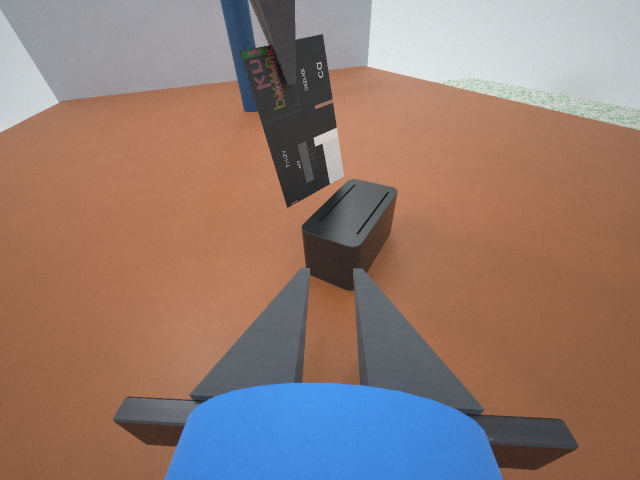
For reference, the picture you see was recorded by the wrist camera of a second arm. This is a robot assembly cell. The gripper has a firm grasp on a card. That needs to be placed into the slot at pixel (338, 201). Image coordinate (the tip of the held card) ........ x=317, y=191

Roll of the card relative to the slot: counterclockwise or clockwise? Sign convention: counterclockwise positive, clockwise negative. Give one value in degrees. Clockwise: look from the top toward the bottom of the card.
-18
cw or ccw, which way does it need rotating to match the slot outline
ccw
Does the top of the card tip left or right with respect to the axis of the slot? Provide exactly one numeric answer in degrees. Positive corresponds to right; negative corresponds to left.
-9
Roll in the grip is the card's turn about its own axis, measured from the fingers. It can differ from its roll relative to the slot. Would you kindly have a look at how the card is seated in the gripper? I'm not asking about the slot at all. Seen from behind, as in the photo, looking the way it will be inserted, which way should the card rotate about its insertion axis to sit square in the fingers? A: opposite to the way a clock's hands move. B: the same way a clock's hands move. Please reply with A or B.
B
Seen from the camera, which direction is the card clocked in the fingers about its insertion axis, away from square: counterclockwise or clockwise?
counterclockwise
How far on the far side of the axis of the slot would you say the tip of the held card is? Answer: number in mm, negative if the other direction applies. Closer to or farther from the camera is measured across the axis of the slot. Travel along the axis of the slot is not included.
9
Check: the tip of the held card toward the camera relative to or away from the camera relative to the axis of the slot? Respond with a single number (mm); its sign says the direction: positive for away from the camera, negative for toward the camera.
9
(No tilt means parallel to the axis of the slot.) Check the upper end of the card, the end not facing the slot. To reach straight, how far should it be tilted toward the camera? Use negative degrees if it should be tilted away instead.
5°
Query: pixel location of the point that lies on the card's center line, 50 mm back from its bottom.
x=300, y=115
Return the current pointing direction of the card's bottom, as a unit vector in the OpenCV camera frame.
[0.21, 0.80, 0.57]
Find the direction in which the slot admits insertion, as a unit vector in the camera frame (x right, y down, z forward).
[0.06, 0.76, 0.65]
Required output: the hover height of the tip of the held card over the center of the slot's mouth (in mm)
4 mm
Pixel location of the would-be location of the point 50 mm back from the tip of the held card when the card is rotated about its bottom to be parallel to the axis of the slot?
x=313, y=115
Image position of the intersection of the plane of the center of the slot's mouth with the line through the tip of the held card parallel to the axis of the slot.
x=317, y=195
